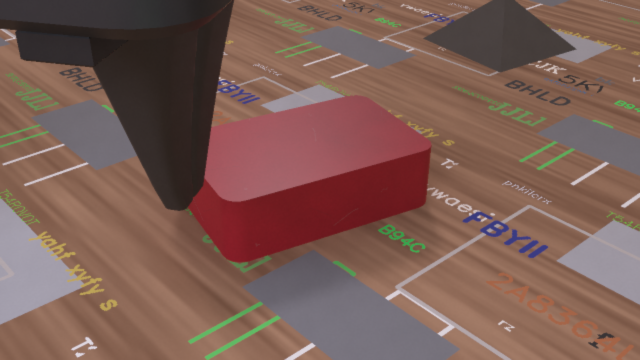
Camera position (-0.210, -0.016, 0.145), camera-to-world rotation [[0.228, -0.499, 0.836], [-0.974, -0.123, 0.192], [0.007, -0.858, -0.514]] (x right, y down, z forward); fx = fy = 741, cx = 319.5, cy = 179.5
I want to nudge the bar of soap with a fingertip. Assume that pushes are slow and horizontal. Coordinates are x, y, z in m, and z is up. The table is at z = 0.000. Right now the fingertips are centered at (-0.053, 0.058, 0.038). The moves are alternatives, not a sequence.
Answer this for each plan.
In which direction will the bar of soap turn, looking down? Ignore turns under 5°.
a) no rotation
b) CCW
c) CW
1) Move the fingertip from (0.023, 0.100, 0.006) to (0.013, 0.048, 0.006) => b
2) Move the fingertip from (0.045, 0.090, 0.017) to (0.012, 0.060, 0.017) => b
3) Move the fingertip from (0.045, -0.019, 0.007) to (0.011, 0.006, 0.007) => c
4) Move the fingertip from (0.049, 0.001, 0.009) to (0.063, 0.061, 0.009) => b
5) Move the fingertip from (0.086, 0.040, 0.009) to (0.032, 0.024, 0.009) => c
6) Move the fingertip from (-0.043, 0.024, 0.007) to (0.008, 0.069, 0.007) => c
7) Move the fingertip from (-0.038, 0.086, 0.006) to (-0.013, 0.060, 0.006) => a
